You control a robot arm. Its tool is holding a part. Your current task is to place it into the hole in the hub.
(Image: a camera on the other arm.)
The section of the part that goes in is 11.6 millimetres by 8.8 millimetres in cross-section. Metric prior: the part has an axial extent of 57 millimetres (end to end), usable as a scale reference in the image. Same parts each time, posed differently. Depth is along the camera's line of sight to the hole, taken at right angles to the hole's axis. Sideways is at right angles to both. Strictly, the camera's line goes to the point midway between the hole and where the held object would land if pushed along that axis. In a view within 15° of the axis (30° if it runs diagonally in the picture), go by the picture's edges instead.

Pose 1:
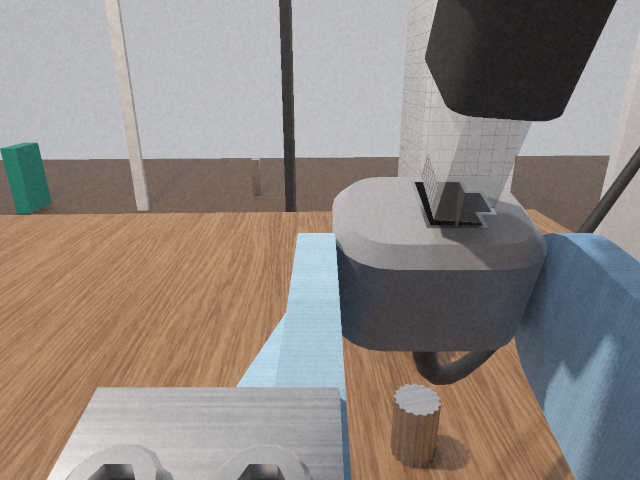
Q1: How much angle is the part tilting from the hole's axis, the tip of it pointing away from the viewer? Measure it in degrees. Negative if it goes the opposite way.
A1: 4.8
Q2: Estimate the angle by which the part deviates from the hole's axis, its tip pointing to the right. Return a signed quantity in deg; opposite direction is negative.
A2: -5.9
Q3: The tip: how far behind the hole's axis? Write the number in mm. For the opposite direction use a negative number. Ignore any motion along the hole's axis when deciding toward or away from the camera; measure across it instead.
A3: -2.0
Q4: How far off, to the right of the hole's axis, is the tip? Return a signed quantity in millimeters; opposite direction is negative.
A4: 0.3

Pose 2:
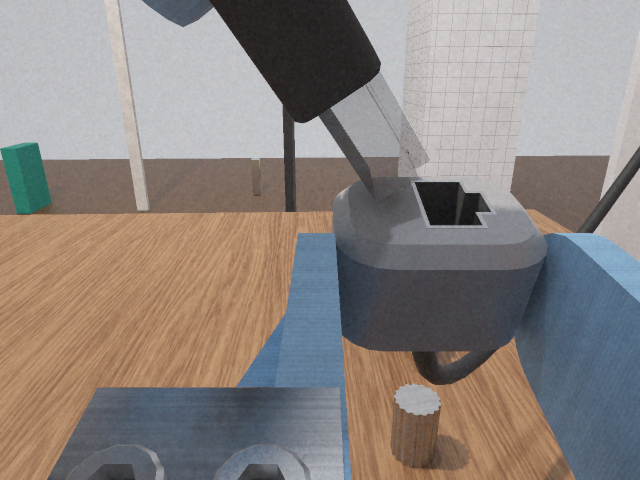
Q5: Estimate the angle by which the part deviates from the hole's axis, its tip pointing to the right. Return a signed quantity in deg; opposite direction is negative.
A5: 33.4
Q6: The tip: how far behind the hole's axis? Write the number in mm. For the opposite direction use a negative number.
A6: 1.9
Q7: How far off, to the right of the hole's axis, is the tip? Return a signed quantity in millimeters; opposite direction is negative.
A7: -7.9

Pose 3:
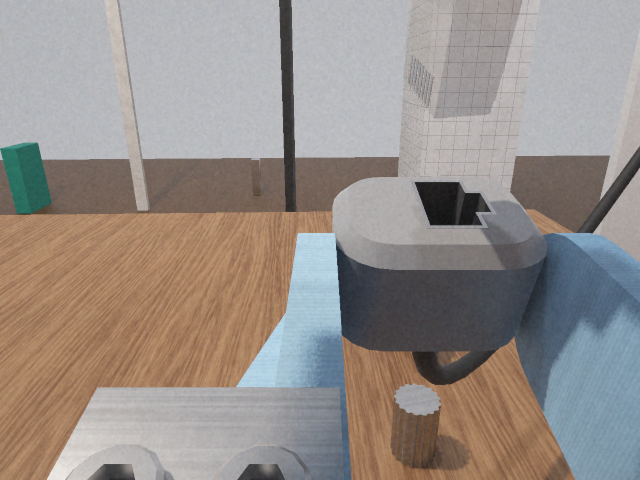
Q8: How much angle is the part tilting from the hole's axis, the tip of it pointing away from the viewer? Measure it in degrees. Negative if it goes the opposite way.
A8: 5.1
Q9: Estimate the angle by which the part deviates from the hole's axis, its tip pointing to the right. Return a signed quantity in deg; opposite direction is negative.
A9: -1.6
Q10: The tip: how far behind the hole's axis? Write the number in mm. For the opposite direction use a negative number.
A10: -1.0
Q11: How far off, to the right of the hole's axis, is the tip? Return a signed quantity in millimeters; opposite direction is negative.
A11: -2.8

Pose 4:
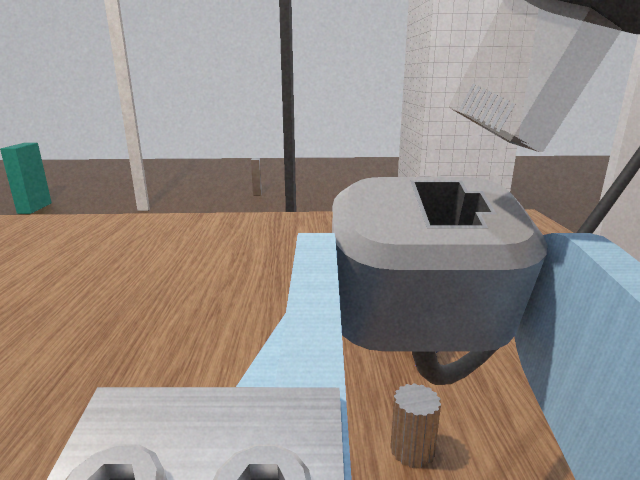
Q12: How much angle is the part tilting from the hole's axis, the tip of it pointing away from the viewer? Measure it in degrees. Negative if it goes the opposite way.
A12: -13.9
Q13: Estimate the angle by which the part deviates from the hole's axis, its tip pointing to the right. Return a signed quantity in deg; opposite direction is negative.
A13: -17.1
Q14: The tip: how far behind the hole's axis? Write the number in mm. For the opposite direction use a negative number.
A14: 1.9
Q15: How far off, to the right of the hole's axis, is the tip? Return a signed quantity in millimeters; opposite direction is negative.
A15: 3.9

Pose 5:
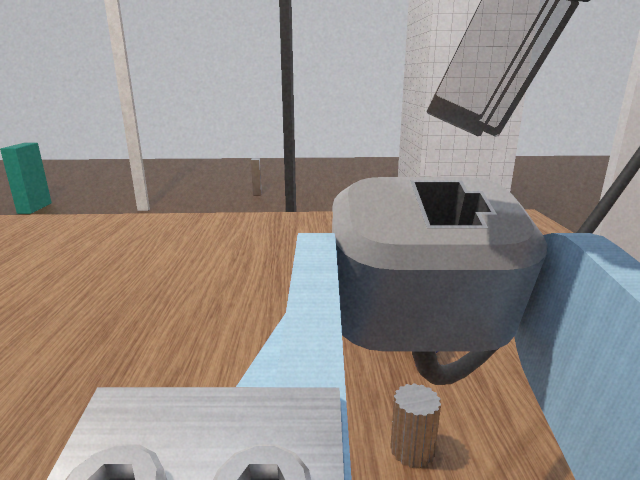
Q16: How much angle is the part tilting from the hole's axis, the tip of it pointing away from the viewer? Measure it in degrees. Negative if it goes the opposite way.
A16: -6.4
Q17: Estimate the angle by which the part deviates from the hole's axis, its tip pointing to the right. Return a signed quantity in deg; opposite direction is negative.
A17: -17.7
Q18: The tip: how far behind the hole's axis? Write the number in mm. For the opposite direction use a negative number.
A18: -1.2
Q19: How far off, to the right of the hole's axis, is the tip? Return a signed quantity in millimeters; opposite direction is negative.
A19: -0.9
